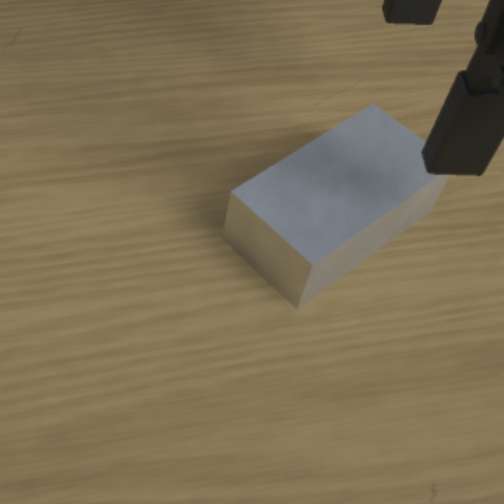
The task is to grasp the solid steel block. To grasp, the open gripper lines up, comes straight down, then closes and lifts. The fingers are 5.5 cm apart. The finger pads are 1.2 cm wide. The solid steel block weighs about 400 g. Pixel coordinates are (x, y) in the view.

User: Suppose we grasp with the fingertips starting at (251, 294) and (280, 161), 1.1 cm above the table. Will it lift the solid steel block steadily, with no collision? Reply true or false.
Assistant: false
